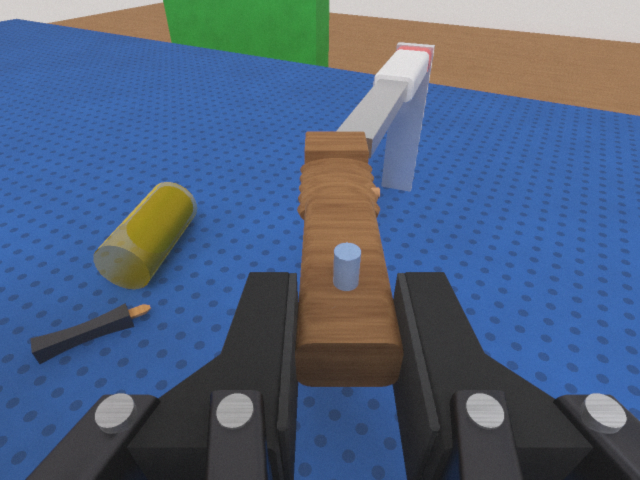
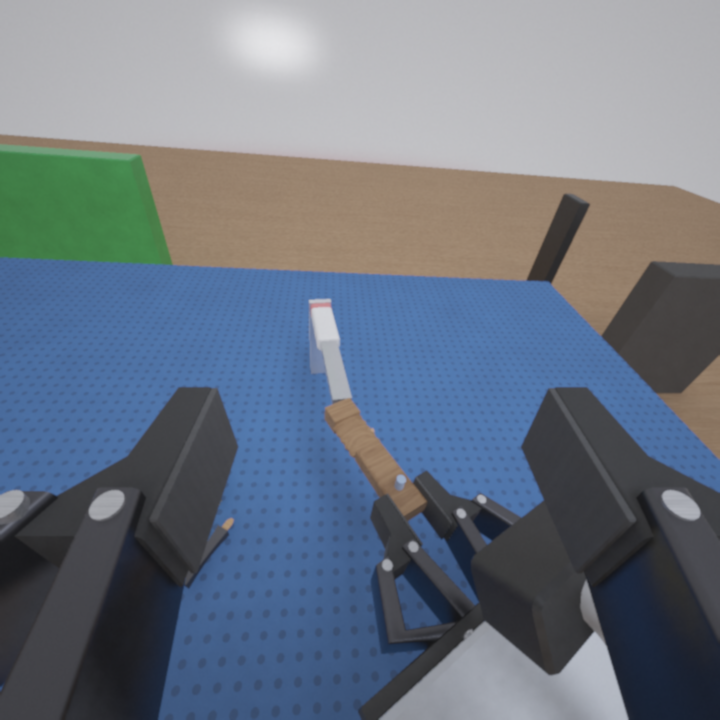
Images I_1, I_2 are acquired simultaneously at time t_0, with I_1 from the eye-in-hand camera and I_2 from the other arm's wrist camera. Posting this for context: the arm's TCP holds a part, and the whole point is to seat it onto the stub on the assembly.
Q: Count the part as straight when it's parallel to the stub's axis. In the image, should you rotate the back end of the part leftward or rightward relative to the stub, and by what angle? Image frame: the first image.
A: Leftward, 20°

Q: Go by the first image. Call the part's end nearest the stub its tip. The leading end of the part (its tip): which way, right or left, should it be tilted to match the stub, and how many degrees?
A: Right, 20°
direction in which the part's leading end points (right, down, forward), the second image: [-0.53, -0.60, 0.60]
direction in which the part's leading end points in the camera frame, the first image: [0.00, -0.63, 0.78]
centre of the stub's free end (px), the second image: [342, 402]
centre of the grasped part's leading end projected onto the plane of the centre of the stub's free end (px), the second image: [335, 402]

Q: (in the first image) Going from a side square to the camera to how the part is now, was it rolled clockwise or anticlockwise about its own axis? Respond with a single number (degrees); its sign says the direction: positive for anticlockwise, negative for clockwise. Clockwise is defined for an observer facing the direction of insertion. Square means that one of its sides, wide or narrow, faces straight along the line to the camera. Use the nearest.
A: -5
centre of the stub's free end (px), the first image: [352, 146]
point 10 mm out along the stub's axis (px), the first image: [343, 158]
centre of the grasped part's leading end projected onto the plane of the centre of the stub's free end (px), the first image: [339, 143]
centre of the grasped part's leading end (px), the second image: [337, 408]

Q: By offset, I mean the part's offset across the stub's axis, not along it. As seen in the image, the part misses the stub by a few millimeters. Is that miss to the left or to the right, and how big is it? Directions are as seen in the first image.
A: To the left, 4.5 mm

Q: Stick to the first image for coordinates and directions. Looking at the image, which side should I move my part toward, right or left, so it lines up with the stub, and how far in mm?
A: Right, 4.5 mm
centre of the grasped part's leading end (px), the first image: [334, 149]
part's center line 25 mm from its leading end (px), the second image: [356, 435]
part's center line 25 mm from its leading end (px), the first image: [337, 189]
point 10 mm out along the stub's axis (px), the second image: [344, 413]

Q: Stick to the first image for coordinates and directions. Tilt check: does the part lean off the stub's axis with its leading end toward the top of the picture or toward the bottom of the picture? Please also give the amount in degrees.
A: 1 degree up
